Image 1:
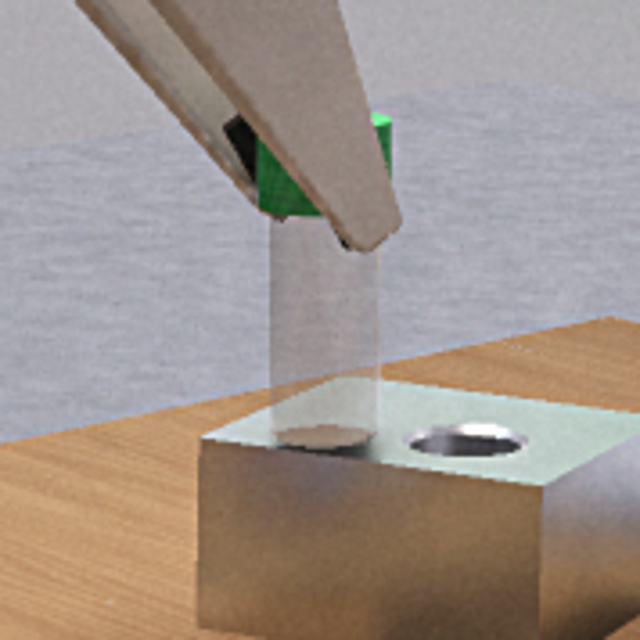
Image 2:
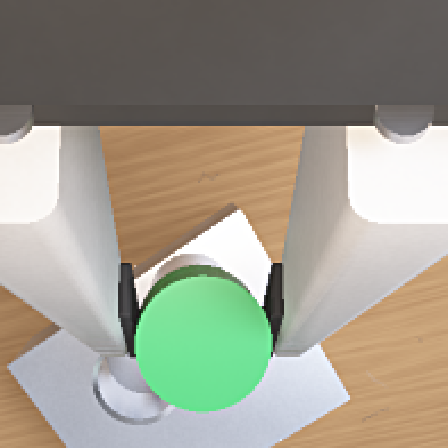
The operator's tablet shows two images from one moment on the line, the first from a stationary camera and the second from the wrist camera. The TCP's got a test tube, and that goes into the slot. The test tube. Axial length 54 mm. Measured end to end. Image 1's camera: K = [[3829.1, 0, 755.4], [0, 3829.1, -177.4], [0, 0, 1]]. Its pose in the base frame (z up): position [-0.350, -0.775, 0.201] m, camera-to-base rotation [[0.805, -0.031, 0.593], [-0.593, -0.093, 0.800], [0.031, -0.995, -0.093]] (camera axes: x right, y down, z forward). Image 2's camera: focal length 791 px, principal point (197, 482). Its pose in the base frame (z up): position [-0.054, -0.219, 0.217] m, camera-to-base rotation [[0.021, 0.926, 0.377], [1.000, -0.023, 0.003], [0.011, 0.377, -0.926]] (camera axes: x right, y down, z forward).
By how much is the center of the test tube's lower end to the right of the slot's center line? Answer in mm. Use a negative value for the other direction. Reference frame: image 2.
12.8
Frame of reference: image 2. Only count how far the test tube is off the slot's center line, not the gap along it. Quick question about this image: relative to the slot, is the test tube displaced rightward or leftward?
It's displaced rightward.
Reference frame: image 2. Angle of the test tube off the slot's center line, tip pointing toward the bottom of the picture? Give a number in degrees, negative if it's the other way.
0
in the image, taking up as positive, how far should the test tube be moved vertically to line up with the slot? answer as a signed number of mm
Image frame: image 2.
-20.4 mm
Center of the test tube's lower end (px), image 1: (324, 435)
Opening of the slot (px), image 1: (465, 440)
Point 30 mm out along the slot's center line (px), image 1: (470, 267)
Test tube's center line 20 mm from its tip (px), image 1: (324, 319)
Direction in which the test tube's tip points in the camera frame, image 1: [-0.01, 1.00, 0.07]
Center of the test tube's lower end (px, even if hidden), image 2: (191, 294)
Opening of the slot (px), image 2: (137, 381)
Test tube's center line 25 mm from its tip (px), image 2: (195, 314)
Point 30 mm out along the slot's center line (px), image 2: (128, 420)
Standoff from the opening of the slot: 0.4 mm
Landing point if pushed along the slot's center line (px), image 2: (191, 294)
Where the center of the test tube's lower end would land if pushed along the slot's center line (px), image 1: (324, 438)
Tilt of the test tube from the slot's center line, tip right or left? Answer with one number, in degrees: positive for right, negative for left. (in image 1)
1
